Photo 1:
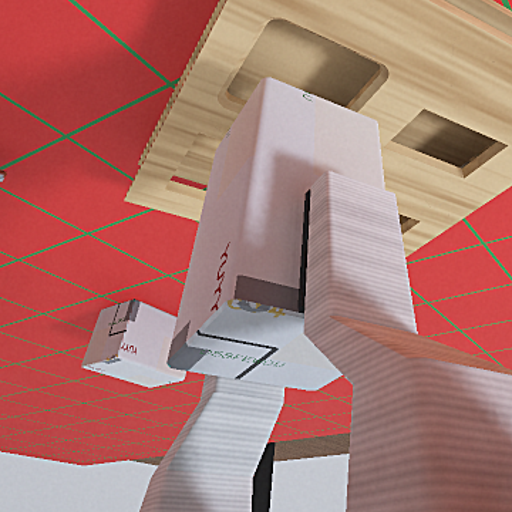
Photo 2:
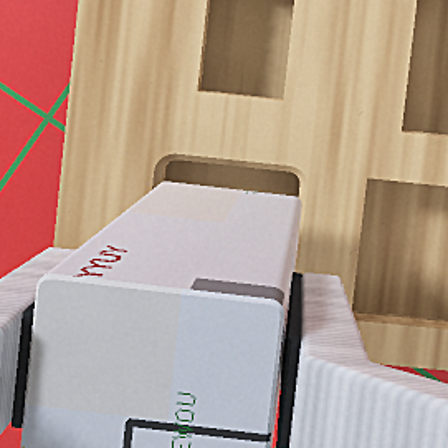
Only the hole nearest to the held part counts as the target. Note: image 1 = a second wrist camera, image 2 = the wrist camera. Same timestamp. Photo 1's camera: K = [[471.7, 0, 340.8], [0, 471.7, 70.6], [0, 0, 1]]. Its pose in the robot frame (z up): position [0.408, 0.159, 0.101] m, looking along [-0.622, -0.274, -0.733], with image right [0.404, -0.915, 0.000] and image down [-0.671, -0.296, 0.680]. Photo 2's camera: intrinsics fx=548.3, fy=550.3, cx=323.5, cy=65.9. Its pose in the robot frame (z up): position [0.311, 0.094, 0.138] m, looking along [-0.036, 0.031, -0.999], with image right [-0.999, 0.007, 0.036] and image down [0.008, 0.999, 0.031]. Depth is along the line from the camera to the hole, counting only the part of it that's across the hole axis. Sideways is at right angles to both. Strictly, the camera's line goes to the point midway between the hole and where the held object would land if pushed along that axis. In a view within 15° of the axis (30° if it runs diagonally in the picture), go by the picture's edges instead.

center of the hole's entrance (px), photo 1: (301,87)
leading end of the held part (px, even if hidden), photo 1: (295,137)
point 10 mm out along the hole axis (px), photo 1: (298,117)
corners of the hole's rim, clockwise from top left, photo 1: (271,19), (386,71), (324,140), (220,102)
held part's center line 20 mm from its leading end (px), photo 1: (289,214)
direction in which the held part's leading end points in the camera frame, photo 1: [-0.02, -0.65, 0.76]
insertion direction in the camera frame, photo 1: [0.00, -0.68, 0.73]
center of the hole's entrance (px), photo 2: (224,235)
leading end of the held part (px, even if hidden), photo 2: (223,260)
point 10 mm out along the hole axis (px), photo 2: (217,252)
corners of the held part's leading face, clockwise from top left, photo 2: (160,182), (300,198), (285,337), (145,321)
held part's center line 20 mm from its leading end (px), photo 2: (198,308)
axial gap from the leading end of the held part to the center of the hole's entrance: 14.4 mm
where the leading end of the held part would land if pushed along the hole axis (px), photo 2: (232,235)
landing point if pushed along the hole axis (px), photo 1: (299,92)

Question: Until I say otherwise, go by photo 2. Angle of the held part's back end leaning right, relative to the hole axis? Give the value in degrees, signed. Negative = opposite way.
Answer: -2.3

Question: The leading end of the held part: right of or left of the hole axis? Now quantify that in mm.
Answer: 1.5 mm right
